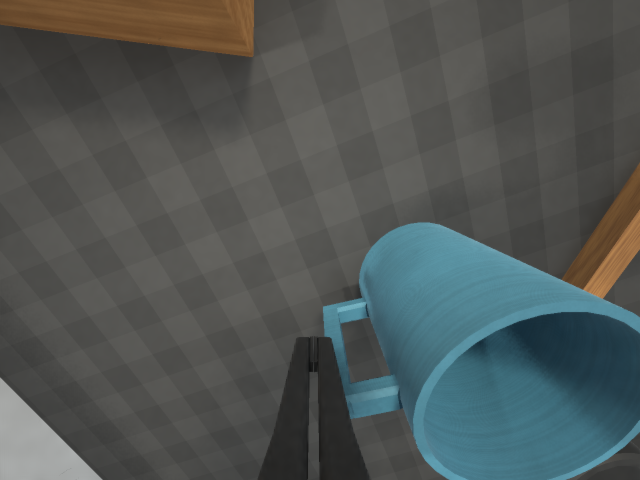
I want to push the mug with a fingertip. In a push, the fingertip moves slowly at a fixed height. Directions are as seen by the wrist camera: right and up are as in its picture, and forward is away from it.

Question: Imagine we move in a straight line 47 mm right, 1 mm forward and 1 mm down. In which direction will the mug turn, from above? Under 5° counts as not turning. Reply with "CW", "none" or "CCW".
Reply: none

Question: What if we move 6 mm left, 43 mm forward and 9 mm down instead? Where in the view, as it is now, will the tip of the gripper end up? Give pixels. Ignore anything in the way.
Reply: (305, 326)

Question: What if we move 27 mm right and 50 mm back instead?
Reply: (416, 425)

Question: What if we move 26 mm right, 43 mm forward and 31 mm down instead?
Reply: (355, 360)

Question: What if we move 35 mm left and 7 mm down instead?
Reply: (236, 356)

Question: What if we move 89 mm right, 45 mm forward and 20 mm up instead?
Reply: (452, 280)

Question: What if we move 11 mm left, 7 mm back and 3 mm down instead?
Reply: (288, 355)

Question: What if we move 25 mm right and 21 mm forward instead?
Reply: (359, 325)

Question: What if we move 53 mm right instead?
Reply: (428, 341)
